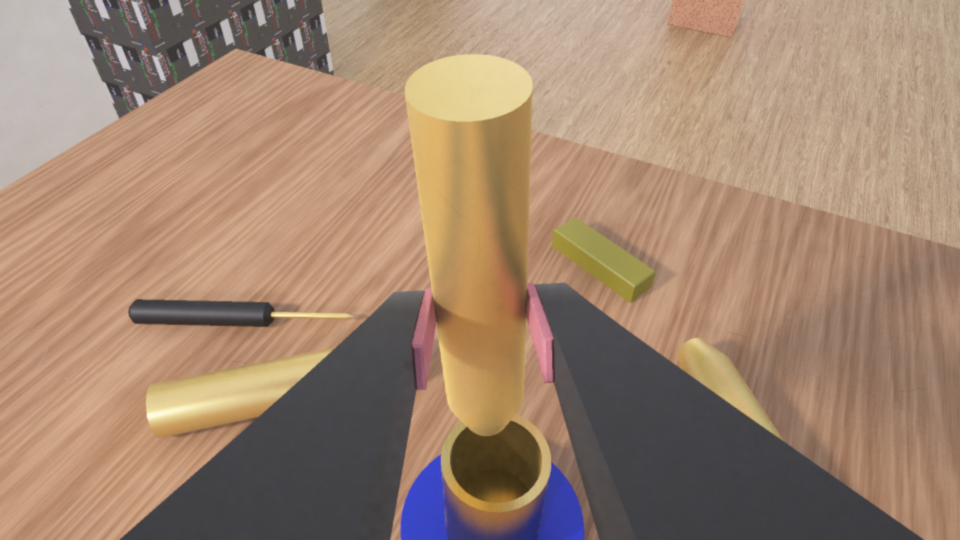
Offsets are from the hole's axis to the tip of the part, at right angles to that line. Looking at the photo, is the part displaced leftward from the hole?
Yes

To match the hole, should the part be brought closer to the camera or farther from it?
Closer

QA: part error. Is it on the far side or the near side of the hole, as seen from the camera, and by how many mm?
Far side, 6.8 mm

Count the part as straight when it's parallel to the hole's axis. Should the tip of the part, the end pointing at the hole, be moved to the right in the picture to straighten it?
No

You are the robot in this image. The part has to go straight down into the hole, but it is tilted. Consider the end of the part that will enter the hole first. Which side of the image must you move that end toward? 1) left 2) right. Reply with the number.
1

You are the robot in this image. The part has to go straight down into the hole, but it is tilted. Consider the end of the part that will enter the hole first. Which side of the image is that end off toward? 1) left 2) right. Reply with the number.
2
